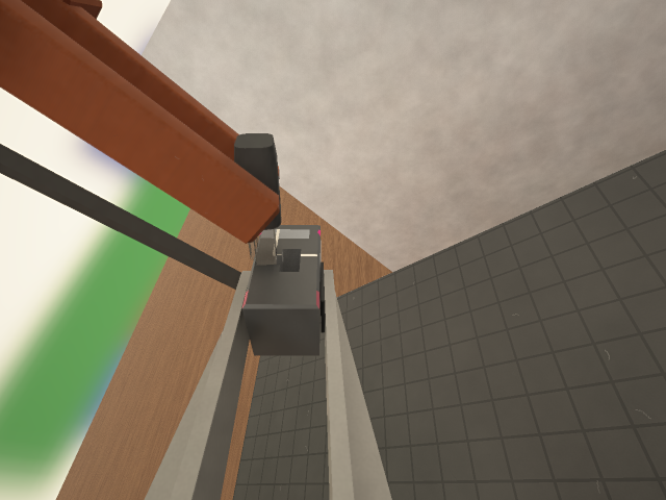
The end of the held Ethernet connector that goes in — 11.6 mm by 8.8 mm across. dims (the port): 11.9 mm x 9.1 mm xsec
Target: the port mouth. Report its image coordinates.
[290, 259]

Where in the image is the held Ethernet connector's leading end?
[267, 255]

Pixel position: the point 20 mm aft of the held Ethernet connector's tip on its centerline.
[261, 204]

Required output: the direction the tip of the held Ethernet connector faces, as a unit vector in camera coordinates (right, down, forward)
[-0.02, 0.82, 0.57]

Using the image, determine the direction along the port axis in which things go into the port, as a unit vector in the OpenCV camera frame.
[-0.02, 0.75, 0.66]

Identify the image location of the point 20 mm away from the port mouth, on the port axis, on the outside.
[286, 213]

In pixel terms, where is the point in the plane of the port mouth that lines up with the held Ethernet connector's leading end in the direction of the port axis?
[267, 258]

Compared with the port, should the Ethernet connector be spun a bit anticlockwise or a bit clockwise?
clockwise

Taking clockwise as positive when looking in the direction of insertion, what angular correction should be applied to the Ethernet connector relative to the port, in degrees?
7°

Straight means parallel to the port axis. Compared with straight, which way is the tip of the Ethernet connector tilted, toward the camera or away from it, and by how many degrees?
Toward the camera, 7°

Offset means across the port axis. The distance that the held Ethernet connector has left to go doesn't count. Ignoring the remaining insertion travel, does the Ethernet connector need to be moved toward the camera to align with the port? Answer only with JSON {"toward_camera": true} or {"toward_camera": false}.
{"toward_camera": true}

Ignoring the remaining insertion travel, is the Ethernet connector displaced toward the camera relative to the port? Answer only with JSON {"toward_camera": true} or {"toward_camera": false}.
{"toward_camera": false}

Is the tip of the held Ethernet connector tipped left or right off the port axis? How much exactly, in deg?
1 deg left

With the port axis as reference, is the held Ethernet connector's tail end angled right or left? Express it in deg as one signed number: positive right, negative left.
1
